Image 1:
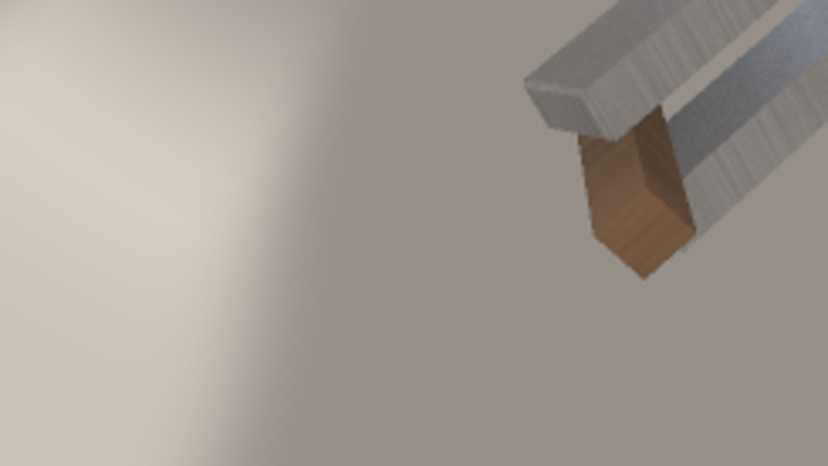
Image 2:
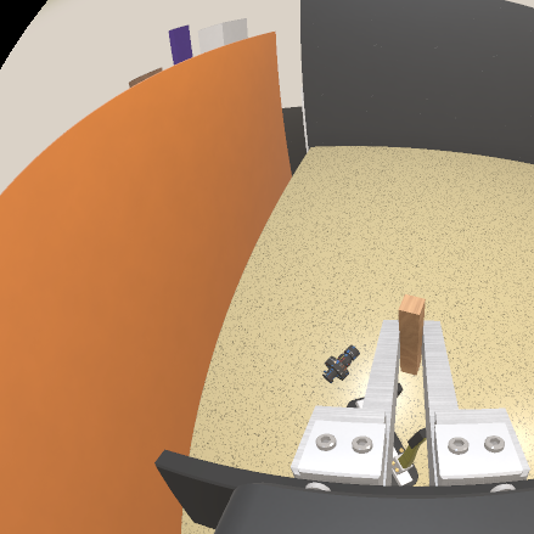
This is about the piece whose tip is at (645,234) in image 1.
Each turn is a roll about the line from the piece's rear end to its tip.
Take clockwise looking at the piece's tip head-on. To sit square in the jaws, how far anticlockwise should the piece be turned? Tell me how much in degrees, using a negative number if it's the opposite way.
-16

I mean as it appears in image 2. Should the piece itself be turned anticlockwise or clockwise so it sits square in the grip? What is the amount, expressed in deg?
anticlockwise, 16 degrees

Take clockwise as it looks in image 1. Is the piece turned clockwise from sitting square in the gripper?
no

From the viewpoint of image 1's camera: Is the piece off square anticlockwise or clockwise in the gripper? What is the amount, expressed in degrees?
anticlockwise, 16 degrees
